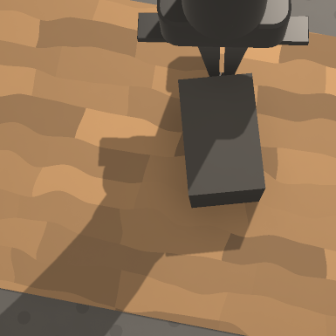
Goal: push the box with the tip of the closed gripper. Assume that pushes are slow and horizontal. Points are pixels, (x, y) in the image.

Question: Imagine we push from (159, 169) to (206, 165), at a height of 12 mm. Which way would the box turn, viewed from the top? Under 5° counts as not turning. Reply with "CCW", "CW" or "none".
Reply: CCW
